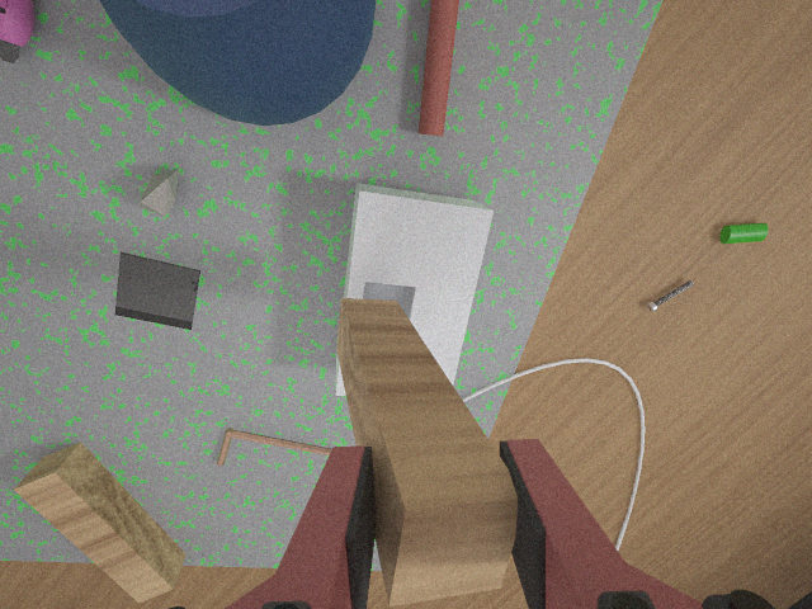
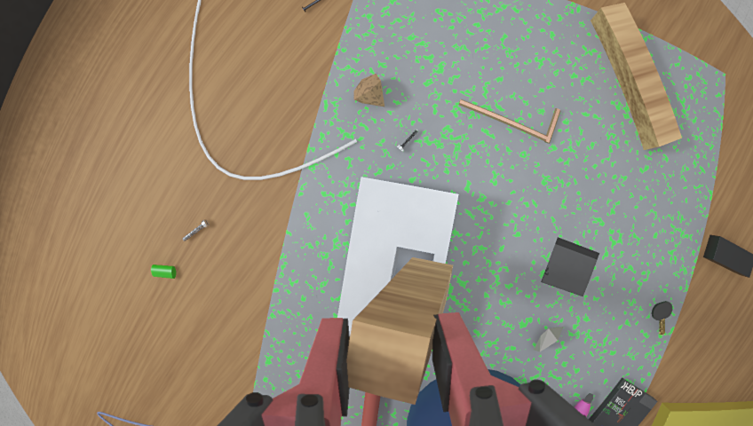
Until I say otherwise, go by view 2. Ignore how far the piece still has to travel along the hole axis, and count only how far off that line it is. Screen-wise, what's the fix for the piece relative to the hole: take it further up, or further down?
Take it further up on the screen.

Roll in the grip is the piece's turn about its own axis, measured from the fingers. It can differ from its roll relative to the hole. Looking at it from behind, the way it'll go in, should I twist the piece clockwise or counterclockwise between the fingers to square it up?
counterclockwise

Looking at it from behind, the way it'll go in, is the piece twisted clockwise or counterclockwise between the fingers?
clockwise

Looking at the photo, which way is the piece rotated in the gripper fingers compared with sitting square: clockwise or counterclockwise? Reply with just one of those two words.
clockwise

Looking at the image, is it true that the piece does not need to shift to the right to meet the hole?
Yes

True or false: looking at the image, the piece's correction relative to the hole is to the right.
False

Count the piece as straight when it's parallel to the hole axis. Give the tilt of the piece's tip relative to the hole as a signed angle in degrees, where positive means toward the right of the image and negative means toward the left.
+5°

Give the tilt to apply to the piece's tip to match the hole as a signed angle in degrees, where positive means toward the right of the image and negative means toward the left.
-5°

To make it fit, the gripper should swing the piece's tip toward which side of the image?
Left
